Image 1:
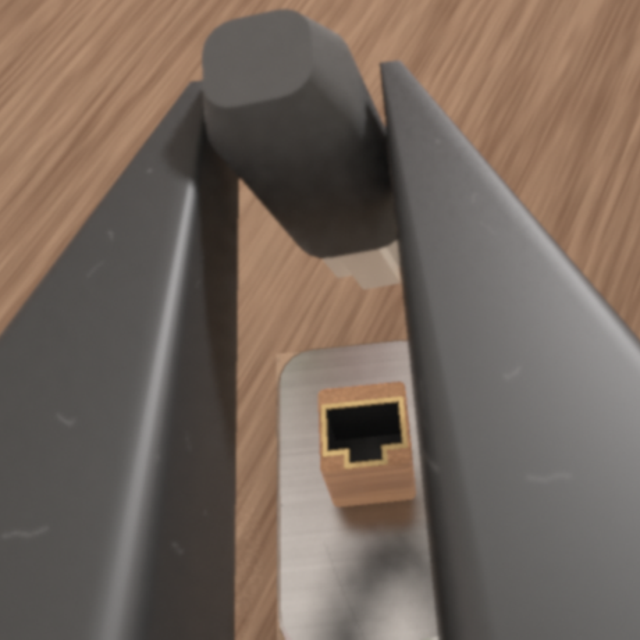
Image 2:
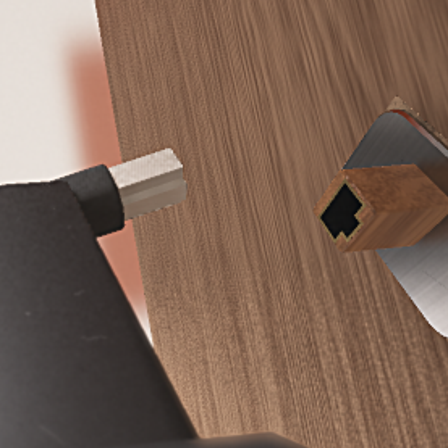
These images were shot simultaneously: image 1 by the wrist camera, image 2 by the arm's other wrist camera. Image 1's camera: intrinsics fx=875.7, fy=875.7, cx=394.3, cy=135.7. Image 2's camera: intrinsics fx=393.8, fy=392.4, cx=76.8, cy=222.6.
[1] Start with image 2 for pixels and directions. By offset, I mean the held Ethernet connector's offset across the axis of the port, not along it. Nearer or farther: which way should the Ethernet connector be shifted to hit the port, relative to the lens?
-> Nearer
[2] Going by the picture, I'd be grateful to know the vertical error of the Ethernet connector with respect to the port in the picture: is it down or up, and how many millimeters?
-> Up, 11.5 mm
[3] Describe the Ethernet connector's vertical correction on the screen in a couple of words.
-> Move it down
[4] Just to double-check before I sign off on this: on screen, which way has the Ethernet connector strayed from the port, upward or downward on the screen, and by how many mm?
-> Upward, 11.5 mm
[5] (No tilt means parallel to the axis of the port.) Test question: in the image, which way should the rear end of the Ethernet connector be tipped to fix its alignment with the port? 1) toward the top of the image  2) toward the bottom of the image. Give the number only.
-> 1
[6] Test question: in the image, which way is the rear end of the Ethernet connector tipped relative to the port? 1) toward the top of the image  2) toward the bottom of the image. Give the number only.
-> 2
